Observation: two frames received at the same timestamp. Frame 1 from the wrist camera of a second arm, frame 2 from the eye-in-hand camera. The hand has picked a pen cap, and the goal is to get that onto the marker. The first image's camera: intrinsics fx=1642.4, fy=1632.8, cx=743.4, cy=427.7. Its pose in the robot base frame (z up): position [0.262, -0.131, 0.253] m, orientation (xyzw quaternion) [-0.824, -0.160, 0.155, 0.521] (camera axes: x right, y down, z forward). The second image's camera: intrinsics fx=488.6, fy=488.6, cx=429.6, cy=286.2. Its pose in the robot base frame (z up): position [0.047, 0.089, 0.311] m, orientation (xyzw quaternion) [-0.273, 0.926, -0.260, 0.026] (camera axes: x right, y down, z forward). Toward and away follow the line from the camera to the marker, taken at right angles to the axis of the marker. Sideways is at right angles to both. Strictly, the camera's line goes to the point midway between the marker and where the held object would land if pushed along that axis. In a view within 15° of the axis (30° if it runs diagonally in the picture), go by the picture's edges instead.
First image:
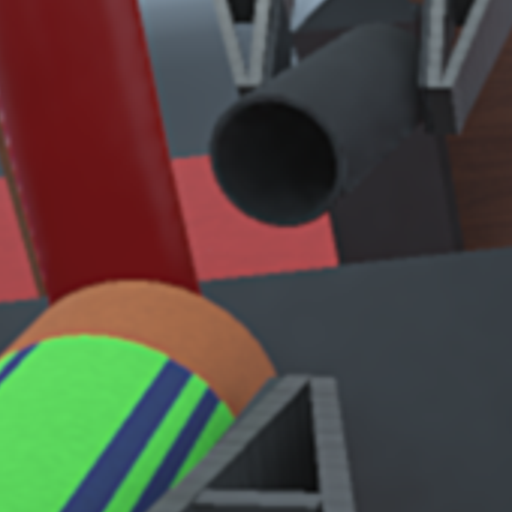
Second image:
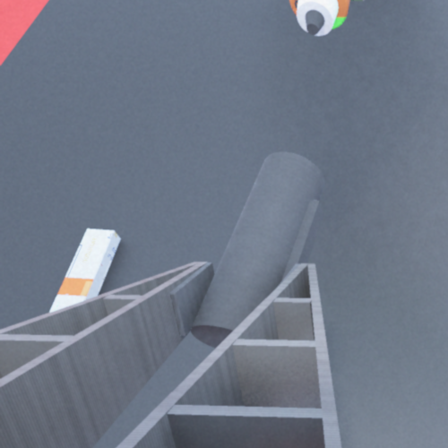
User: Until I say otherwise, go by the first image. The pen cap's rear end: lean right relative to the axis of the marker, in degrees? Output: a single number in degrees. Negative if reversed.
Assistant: +7.3
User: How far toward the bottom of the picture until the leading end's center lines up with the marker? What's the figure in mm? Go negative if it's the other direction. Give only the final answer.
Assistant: +0.2
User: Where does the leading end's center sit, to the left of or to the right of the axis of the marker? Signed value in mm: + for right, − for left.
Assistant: -4.8
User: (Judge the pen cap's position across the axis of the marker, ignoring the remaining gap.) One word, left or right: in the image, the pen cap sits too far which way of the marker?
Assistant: left
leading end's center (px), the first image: [276, 161]
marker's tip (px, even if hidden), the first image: [193, 341]
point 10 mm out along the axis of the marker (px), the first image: [218, 305]
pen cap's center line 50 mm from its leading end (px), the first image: [379, 81]
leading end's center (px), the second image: [294, 173]
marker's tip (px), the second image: [312, 29]
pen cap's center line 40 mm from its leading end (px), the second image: [246, 298]
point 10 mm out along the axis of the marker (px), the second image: [308, 47]
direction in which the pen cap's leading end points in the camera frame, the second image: [0.16, -0.86, 0.48]
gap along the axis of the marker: 65.6 mm
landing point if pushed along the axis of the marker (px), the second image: [326, 29]
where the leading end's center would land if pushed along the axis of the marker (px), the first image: [136, 340]
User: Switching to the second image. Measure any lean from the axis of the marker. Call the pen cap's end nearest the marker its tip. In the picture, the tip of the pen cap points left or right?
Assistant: right
